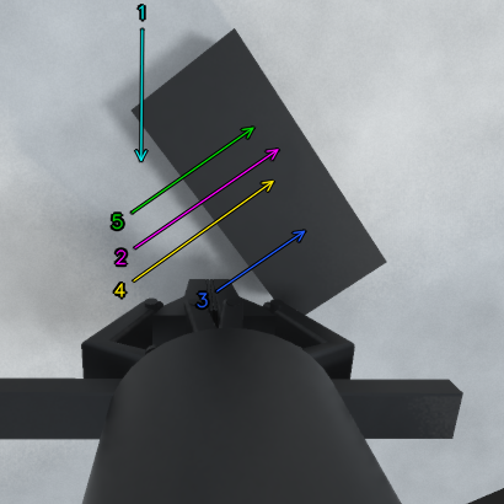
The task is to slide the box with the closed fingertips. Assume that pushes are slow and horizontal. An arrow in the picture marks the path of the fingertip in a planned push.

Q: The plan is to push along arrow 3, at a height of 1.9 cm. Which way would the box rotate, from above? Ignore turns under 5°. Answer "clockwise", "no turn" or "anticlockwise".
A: anticlockwise
